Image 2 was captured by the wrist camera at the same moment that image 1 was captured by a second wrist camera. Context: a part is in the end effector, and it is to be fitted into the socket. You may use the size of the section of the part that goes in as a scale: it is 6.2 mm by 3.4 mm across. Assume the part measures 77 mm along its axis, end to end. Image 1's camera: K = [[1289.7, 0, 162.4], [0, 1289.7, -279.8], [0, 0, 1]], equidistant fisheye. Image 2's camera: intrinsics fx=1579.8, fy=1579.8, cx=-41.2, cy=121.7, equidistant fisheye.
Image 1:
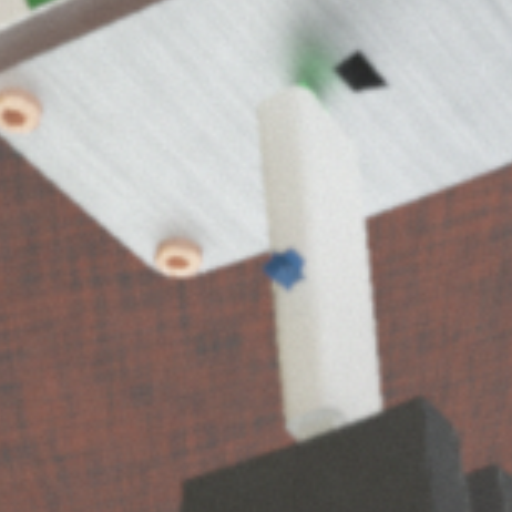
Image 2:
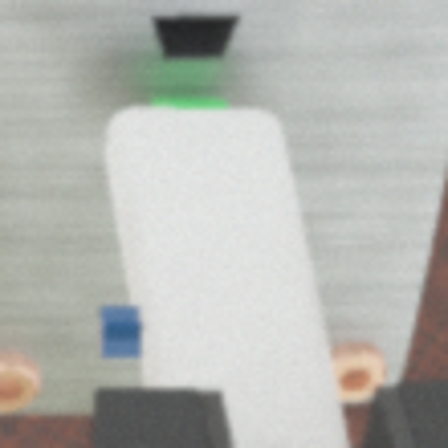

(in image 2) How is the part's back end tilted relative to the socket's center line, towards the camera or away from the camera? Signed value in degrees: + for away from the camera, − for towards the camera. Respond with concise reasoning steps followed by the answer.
Leading end at [187, 114]
30 mm back along its center line: [228, 324]
If it were straight, that would be at [235, 366]
The difference has a component of 39.4 px towards the camera
At about 10.12 px/mm, that's 39.4 / 10.12 = 3.9 mm
Its back end leans asin(3.9 / 30) = 7° that way, so its leading end points away from the camera
So: -7
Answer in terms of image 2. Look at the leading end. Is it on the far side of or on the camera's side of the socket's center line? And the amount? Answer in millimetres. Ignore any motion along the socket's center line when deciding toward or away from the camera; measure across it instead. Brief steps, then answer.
Image 2: leading end at [187, 114], socket at [194, 37]
Image 1: leading end at [304, 100], socket at [358, 74]
Let g be the gap along the axis, d the offset away from image 2's camera, and s the offset to the right in image 2
s ≈ -1.9 mm
In image 2 it looks 6.2 mm out along the axis: 0.56 g + 0.83 d + 0.01 s = 6.2
In image 1 it looks -6.4 mm across the axis (right is positive): -0.73 d + 0.69 s = -6.4
Solving: g = 0.8 mm, d = 7.0 mm
So: Far side, 7.0 mm
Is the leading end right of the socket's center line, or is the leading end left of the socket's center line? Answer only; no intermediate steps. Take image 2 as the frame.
Left
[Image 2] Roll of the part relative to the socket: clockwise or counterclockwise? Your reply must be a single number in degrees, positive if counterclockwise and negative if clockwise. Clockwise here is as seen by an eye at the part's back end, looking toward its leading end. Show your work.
Across its leading end, its midline runs from [157, 114] to [217, 115]
Matched to the socket, that would run from [157, 114] to [217, 114]
So it's rolled about 1° clockwise
So: -1
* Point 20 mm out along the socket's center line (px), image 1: [359, 211]
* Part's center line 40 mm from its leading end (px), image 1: [330, 377]
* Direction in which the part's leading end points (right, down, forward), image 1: [0.02, -0.43, 0.90]
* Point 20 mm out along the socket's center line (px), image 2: [227, 189]
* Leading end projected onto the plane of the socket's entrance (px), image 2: [186, 109]
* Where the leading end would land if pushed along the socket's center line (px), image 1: [304, 95]
